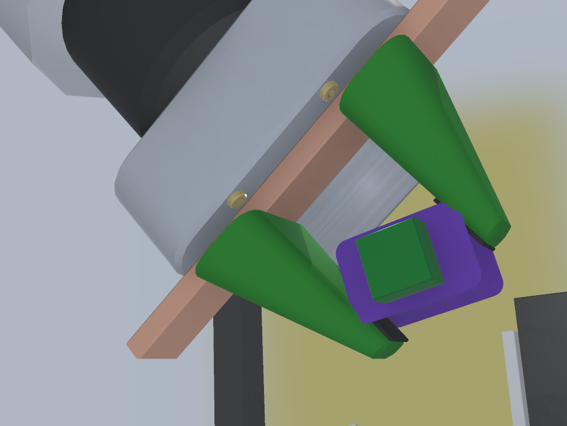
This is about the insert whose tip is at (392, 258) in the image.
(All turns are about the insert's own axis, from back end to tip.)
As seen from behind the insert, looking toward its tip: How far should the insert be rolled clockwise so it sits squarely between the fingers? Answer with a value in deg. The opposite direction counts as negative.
27.4

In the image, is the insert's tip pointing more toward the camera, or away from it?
Toward

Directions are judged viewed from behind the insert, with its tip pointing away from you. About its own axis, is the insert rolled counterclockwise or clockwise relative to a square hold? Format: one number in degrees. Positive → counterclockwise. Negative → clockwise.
27.4

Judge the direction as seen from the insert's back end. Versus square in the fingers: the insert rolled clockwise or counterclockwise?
Counterclockwise
